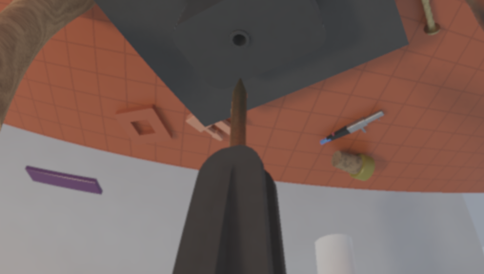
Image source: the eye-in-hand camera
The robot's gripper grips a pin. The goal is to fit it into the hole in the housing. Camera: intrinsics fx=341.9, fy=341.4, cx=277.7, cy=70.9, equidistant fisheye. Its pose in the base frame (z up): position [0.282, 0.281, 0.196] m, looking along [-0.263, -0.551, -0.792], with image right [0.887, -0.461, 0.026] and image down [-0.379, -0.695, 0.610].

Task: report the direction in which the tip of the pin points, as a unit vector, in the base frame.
[0.00, 0.06, -1.00]

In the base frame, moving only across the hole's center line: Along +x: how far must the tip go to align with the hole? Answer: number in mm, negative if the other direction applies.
0.3

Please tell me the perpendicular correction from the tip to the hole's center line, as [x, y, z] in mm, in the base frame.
[0.3, 4.0, 0.0]

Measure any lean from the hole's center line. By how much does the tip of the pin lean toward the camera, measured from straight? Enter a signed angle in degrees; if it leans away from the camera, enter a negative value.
2.5°

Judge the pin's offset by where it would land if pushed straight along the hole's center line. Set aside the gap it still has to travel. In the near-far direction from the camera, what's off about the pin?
It's too far from the camera.

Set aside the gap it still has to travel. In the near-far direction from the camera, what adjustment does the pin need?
Move it nearer the camera.

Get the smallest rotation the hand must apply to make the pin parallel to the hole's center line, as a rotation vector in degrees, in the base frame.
[-3, 0, 0]

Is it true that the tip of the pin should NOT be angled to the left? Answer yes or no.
yes

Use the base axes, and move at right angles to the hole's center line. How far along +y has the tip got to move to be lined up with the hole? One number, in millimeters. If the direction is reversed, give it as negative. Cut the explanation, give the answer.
4.0

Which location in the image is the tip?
[240, 78]

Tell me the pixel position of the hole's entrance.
[239, 40]

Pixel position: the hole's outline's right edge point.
[246, 40]

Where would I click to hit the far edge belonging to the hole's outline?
[238, 45]

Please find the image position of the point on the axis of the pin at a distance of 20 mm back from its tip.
[238, 116]

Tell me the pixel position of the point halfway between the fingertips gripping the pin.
[239, 160]

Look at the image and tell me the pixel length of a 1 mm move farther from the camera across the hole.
1.9

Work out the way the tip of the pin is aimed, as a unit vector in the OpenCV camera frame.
[-0.05, -0.65, 0.76]

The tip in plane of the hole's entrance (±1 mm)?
no

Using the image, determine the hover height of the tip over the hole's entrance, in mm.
22.9

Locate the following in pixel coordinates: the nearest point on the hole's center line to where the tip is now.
[235, 71]

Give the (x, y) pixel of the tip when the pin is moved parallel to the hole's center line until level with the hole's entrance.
[243, 47]

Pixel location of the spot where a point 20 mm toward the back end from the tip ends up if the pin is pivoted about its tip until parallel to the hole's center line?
[237, 114]
